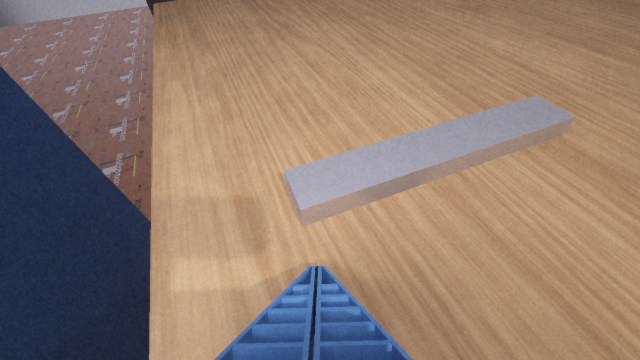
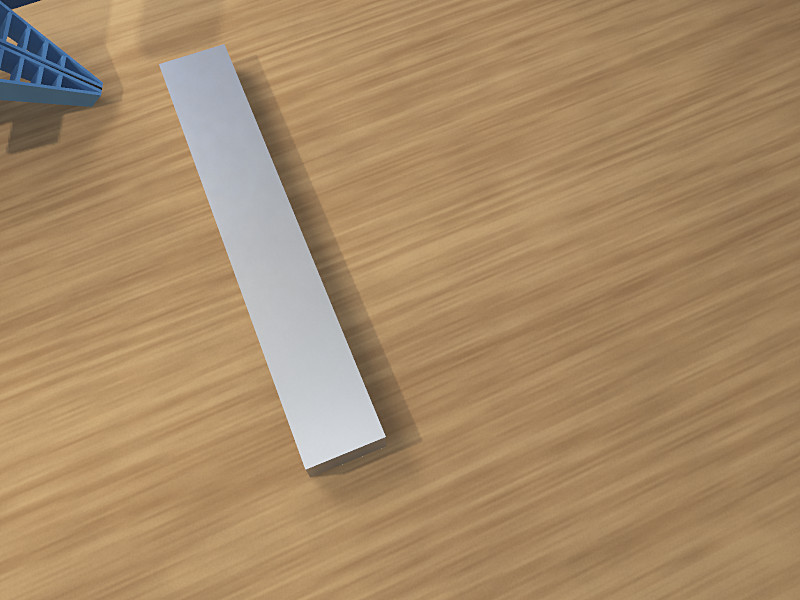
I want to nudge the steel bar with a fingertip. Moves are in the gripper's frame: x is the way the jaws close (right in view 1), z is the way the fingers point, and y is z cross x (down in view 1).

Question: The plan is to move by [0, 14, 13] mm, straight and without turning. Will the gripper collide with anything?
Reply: Yes.
